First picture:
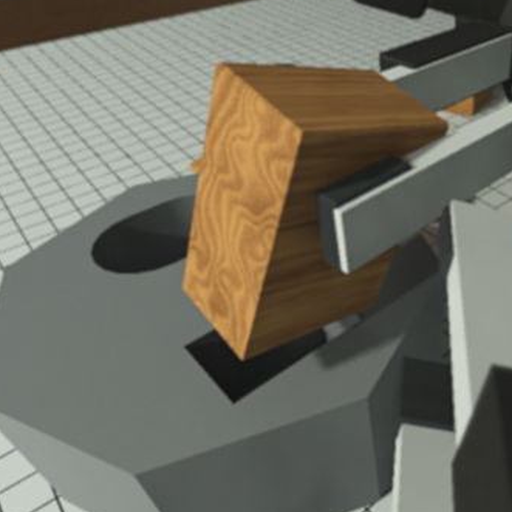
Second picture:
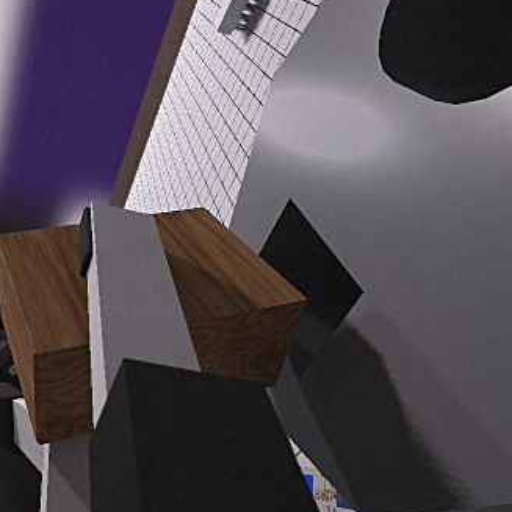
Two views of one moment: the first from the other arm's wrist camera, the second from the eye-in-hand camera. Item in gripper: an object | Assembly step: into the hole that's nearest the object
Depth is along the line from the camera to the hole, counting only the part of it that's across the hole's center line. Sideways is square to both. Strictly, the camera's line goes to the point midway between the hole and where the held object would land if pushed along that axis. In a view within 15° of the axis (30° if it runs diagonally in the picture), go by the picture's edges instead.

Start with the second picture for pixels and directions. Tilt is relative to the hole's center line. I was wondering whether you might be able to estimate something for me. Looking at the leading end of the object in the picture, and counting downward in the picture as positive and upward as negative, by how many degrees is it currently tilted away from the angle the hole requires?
-20°
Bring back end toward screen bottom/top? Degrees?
Toward screen top, 20°
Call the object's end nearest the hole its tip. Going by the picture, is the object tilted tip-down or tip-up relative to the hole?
tip-up
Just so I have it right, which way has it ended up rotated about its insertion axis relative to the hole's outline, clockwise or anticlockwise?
Anticlockwise
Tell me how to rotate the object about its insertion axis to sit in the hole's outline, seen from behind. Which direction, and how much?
Clockwise, 2 degrees
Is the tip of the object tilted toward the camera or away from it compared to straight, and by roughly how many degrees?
Away from the camera, 9°
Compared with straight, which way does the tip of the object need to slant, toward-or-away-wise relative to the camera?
Toward the camera
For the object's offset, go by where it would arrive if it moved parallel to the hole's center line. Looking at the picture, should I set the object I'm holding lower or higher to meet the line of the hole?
higher
